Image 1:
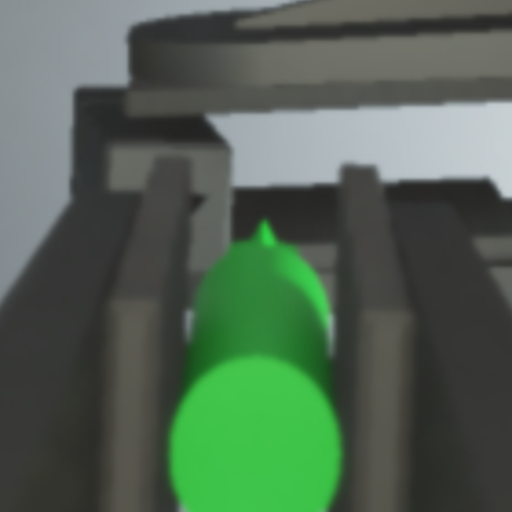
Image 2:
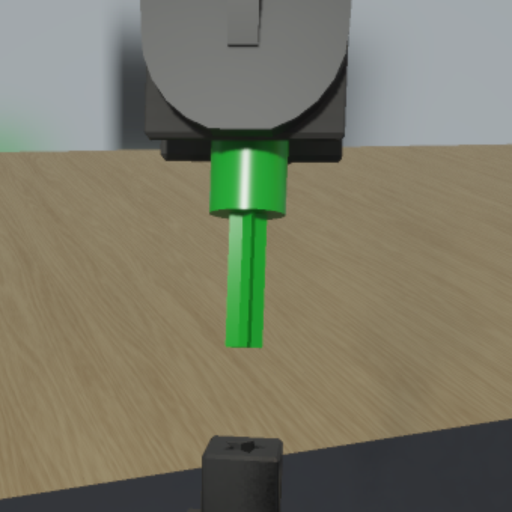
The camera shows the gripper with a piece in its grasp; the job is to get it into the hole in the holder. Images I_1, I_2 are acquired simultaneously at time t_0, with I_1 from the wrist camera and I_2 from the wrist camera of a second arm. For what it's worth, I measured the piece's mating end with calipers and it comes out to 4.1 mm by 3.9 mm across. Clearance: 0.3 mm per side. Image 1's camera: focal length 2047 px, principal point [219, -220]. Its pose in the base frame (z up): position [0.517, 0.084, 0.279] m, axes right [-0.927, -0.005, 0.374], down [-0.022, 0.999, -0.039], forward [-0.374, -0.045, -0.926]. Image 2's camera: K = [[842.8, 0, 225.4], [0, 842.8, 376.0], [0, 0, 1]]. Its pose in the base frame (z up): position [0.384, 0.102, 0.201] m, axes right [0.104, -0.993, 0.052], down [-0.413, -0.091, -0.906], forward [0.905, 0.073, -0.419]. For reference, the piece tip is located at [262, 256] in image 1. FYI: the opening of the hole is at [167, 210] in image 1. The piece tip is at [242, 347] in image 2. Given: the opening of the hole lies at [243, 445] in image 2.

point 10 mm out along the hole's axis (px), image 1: [190, 246]
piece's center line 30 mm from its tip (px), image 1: [256, 417]
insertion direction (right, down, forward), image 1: [-0.16, -0.01, 0.99]
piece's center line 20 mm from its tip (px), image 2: [249, 162]
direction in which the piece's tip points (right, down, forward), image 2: [-0.04, 1.00, 0.02]
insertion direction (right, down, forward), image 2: [-0.02, 0.98, 0.20]
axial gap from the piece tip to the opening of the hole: 12.3 mm
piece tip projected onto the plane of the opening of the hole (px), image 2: [240, 456]
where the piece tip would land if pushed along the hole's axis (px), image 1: [228, 211]
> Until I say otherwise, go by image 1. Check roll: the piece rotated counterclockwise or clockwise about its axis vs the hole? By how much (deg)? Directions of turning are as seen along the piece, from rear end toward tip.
0°
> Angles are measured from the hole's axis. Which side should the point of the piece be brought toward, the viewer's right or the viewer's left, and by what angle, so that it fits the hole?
The viewer's left, 11°
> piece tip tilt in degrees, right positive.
11
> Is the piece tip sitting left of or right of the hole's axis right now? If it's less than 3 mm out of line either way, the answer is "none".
right
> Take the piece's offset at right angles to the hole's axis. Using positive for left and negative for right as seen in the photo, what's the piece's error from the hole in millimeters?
-4.0 mm
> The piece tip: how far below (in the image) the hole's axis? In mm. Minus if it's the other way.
+0.2
